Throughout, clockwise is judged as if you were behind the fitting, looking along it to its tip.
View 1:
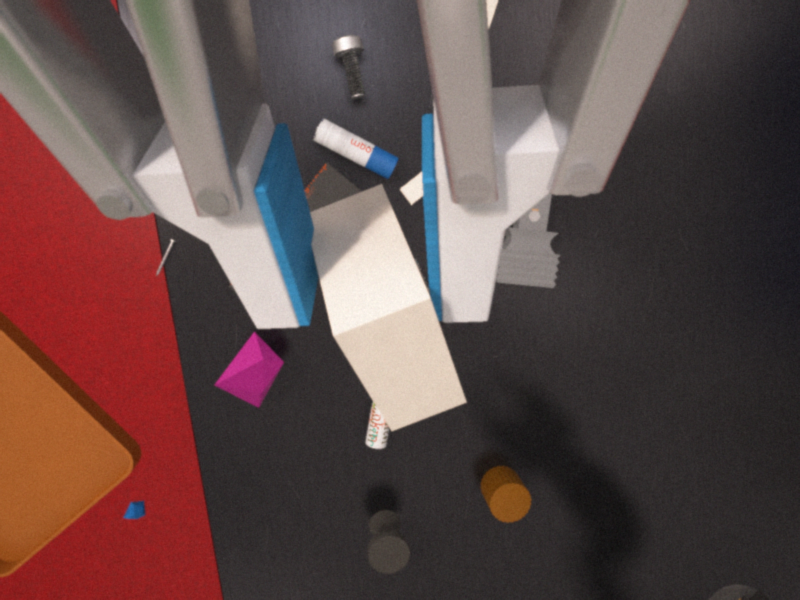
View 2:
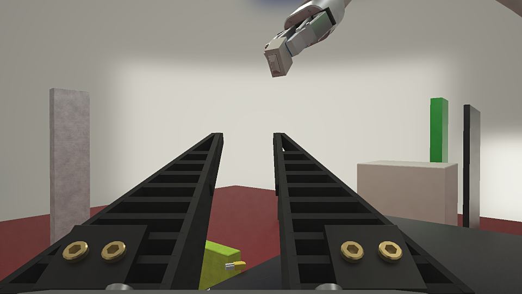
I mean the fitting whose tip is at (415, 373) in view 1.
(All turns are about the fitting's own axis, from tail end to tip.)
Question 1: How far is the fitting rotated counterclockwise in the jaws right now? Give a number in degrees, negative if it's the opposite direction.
17
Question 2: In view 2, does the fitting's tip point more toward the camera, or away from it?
Toward
